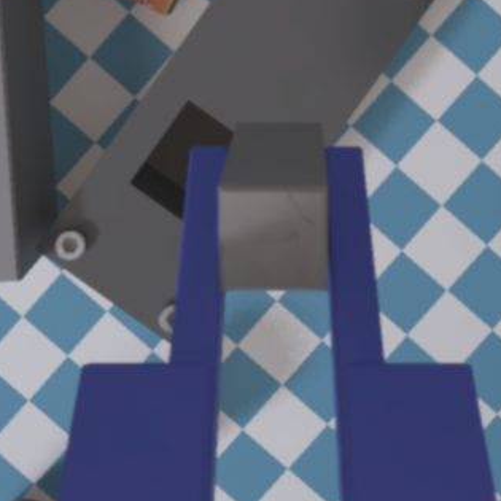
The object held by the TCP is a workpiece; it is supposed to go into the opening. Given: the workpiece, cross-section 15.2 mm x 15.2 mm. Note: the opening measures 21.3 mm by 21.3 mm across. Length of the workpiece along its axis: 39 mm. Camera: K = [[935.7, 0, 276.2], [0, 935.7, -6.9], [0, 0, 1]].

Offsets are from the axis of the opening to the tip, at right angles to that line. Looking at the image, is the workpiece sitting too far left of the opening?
No
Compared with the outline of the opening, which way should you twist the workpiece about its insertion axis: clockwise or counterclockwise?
Twist it clockwise.
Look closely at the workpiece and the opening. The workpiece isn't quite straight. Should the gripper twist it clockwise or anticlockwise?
clockwise
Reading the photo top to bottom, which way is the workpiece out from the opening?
Toward the top
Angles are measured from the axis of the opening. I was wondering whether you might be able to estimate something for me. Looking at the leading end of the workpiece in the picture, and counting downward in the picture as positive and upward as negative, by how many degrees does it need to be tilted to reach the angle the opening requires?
+4°
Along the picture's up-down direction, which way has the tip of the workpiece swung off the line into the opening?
Upward
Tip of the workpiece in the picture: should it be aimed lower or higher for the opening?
lower
